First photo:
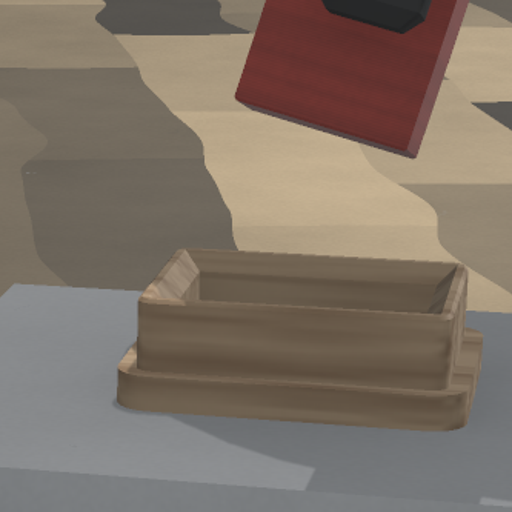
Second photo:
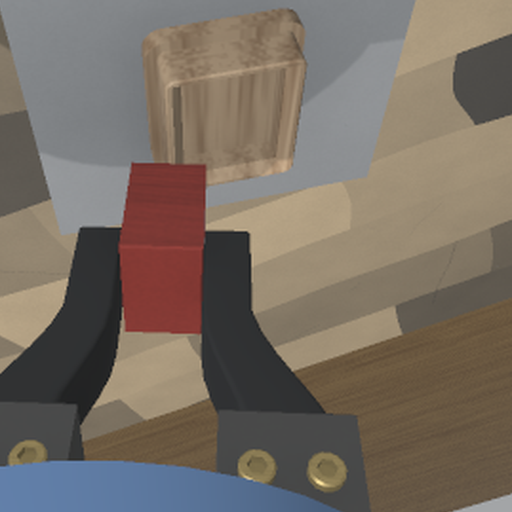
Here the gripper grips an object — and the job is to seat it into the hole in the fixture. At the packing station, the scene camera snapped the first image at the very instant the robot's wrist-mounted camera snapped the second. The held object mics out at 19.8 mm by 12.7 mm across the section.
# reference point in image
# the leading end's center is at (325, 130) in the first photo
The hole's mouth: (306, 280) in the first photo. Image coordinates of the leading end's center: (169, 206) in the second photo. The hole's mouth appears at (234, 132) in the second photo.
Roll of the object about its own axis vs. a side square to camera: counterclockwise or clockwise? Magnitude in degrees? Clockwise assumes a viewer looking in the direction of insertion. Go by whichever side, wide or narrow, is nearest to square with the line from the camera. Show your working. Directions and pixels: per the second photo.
Across its leading end, its midline runs from (134, 205) to (205, 207)
Square to the camera, that would run from (134, 203) to (205, 209)
So it's rolled about 4° counterclockwise
Final answer: counterclockwise, 4°
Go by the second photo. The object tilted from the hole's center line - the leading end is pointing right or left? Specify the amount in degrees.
right, 11°
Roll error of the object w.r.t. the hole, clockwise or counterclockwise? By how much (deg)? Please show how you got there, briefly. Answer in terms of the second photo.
Across its leading end, its midline runs from (134, 205) to (205, 207)
Matched to the hole, that would run from (134, 206) to (205, 206)
So it's rolled about 2° clockwise
Final answer: clockwise, 2°
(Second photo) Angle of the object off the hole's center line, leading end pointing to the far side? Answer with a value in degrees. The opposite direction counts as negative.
17
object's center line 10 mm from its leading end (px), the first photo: (354, 43)
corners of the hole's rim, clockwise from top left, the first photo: (200, 254), (438, 267), (423, 308), (170, 293)
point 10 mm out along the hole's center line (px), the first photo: (310, 188)
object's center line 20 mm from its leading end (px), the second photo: (162, 289)
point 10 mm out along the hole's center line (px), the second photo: (248, 173)
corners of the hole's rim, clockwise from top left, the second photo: (183, 93), (289, 75), (278, 165), (186, 182)
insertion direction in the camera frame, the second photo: [-0.21, -0.78, 0.59]
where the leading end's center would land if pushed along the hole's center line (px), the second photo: (155, 147)
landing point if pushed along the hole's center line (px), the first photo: (320, 249)
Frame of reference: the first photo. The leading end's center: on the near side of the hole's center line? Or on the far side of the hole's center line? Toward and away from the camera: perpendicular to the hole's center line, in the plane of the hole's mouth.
far side
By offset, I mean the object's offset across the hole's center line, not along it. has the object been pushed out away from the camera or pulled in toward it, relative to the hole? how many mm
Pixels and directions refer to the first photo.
pushed out away from the camera, 15.3 mm
